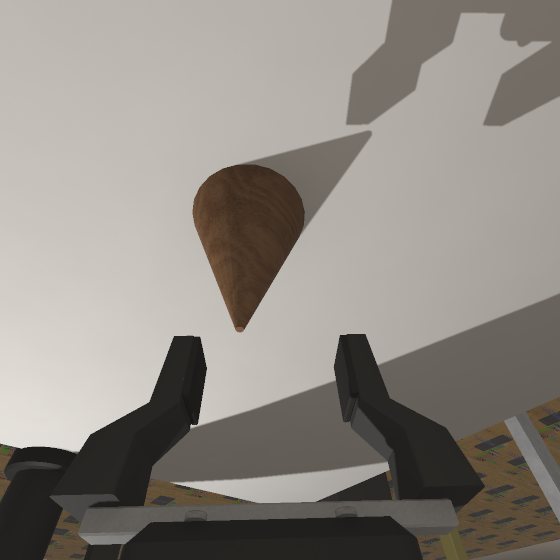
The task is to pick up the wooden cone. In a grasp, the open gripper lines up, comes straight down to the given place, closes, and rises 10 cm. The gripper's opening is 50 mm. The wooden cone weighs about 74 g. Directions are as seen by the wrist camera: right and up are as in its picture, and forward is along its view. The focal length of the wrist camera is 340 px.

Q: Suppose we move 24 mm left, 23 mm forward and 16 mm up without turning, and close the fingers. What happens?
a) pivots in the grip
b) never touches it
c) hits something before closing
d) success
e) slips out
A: d
